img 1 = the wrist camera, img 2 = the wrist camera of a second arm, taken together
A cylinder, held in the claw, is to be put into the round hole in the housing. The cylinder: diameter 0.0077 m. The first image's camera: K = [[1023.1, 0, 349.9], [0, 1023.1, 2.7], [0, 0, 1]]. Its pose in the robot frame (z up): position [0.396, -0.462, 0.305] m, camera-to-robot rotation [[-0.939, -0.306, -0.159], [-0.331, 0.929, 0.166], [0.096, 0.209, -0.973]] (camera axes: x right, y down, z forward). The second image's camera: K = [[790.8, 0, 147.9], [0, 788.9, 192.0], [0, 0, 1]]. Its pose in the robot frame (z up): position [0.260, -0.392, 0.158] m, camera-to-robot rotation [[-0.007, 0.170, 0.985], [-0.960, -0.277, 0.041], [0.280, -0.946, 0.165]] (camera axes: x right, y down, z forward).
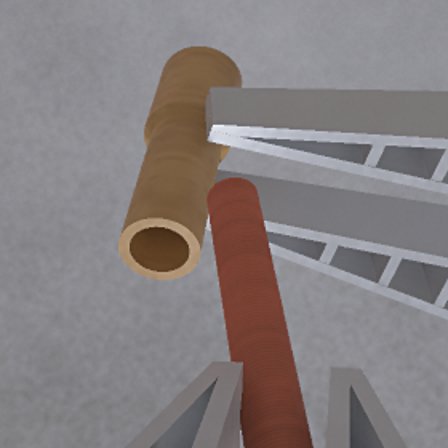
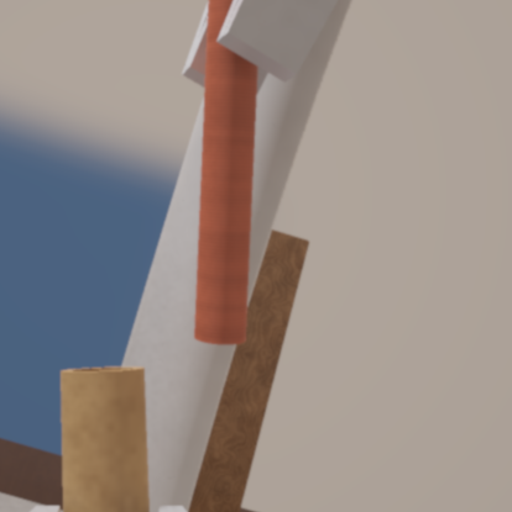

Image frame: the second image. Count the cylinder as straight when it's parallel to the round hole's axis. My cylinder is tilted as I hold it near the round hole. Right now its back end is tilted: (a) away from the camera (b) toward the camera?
b
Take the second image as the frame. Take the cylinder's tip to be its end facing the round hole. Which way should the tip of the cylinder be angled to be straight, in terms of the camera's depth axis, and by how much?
Toward the camera, 13°
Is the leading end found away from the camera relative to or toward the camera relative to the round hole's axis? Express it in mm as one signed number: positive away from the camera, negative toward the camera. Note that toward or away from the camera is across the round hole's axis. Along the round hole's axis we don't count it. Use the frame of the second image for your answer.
-6.9
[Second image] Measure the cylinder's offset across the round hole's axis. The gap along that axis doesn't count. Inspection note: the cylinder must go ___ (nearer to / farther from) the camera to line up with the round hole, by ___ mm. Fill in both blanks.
Farther from, 6.9 mm
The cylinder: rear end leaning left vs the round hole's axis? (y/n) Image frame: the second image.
No
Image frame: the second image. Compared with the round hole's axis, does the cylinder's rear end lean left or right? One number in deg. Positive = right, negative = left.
5
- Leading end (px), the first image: (232, 197)
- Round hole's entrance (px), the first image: (159, 249)
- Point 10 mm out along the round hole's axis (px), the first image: (147, 295)
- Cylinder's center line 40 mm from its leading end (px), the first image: (273, 419)
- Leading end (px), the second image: (219, 338)
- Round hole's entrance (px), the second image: (102, 369)
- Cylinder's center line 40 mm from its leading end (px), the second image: (231, 70)
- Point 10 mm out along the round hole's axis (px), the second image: (100, 305)
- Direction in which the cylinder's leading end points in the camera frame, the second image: [-0.04, 1.00, 0.05]
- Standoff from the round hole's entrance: 4.2 mm
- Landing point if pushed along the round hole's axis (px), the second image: (221, 367)
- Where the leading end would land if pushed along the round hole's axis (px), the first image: (235, 179)
